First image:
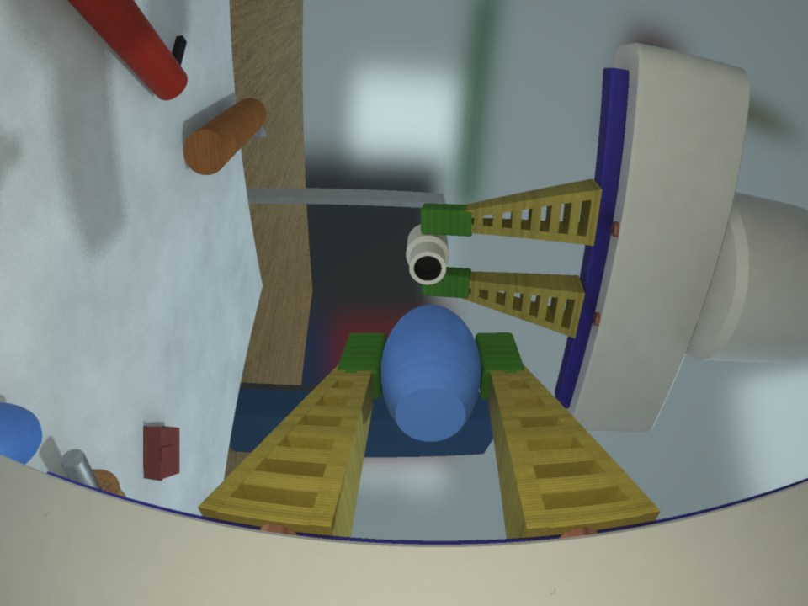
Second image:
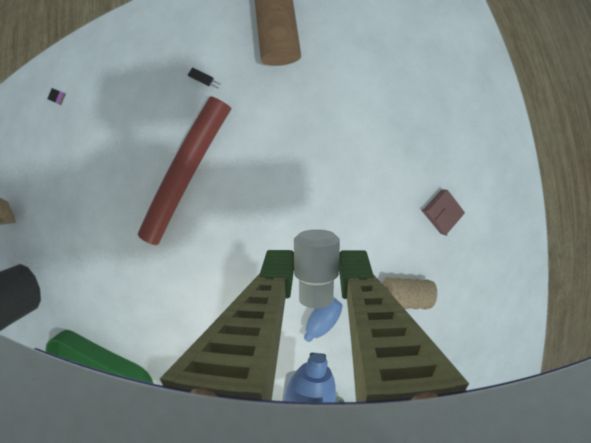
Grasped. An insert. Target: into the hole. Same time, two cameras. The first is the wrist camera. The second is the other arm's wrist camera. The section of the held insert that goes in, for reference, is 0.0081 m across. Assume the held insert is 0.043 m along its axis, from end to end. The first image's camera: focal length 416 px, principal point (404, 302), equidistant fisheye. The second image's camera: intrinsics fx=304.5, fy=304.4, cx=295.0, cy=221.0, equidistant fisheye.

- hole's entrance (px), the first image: (427, 268)
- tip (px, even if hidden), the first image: (430, 315)
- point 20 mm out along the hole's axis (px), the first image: (427, 300)
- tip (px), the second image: (318, 358)
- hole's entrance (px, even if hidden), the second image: (316, 299)
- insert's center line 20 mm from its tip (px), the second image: (311, 391)
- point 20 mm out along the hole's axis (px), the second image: (315, 344)
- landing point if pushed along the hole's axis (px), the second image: (319, 300)
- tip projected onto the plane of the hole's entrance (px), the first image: (430, 272)
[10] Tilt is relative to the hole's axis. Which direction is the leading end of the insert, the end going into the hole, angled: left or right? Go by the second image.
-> right
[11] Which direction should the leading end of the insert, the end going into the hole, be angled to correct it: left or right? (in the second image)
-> left
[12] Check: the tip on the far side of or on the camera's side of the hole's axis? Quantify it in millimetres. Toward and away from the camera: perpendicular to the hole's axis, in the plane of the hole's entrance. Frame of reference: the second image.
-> camera's side, 1 mm
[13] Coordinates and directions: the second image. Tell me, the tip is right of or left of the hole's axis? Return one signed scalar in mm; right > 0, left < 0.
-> 1
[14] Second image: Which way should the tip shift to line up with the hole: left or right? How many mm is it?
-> left, 1 mm
